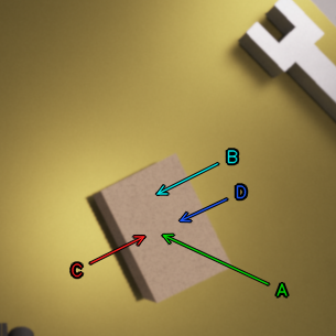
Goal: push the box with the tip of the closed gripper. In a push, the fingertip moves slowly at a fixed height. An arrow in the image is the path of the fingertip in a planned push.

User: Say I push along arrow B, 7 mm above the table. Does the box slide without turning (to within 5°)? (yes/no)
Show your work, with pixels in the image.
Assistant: The push goes from (217, 163) to (157, 193).
In the image, it goes mostly left.
The center of mass is at (159, 229).
The push's line passes above the center of mass.
Pushing left, above the center of mass, turns it counterclockwise.
Answer: no
